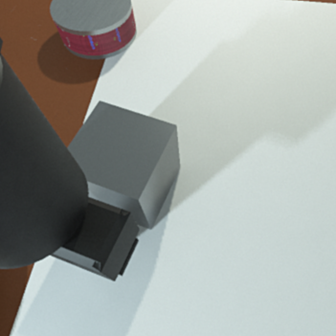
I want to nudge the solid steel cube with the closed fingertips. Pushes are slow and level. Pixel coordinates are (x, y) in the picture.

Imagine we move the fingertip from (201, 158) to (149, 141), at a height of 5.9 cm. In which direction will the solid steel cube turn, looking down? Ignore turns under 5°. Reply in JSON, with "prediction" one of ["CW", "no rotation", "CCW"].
{"prediction": "CCW"}
